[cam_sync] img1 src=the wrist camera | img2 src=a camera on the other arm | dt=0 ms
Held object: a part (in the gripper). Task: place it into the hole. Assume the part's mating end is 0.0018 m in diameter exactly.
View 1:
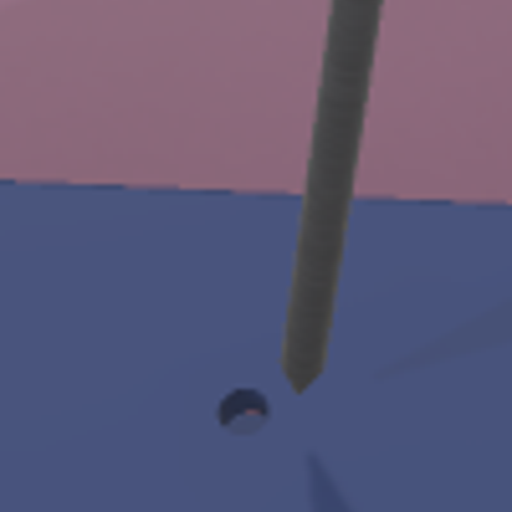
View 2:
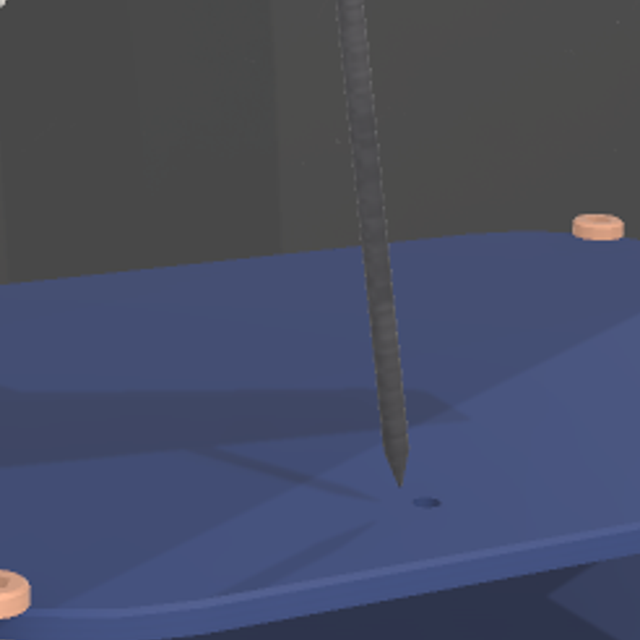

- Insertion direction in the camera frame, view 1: [0.07, 0.44, 0.90]
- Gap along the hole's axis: 2 mm
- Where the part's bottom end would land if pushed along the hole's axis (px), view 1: (302, 409)
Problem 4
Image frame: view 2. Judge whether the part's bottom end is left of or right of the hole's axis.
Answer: Left
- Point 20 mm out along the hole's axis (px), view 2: (435, 231)
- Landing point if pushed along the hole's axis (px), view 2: (399, 508)
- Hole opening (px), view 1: (244, 412)
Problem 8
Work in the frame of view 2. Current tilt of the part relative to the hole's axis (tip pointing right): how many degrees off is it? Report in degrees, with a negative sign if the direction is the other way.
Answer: +7
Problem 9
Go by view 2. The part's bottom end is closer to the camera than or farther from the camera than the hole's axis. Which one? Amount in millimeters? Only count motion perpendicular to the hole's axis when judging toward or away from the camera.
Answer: Closer, 1 mm
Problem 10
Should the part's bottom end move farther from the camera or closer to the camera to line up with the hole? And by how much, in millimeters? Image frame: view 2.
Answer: Farther, 1 mm
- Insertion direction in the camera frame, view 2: [-0.04, 0.96, 0.26]
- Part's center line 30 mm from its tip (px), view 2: (357, 79)
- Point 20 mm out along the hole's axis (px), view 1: (194, 181)
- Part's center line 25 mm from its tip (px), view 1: (342, 96)
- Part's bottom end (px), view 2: (400, 486)
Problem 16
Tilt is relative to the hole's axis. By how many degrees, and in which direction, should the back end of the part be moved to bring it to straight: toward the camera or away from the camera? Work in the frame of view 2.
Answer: 5°, away from the camera
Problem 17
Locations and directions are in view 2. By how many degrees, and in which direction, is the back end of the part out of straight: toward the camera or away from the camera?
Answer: 5°, toward the camera
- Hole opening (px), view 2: (426, 502)
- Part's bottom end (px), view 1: (298, 391)
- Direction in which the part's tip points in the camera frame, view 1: [-0.08, 0.43, 0.90]
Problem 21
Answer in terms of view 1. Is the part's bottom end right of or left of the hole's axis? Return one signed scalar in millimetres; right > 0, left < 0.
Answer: +2
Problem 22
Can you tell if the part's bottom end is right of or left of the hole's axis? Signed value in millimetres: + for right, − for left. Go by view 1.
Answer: +2
